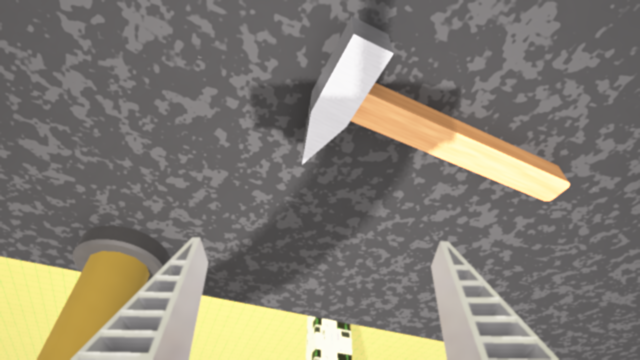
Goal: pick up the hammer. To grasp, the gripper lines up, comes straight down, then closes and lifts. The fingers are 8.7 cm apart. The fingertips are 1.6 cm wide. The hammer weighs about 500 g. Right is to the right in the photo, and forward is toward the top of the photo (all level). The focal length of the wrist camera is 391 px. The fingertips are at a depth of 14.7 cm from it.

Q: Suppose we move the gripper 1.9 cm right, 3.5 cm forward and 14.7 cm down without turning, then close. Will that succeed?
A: No

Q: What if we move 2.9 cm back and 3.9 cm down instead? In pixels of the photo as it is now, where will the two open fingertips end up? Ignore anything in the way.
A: (233, 221) and (407, 224)

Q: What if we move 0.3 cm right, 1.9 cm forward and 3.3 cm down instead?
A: (221, 154) and (436, 157)

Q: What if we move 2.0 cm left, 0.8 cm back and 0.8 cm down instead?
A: (164, 245) and (378, 249)

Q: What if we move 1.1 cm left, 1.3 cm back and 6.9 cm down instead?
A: (217, 158) and (382, 160)

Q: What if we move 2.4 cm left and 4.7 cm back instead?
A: (173, 311) and (362, 314)

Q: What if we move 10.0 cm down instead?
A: (244, 104) and (399, 106)

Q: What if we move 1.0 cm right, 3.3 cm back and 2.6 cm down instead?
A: (251, 247) and (431, 250)
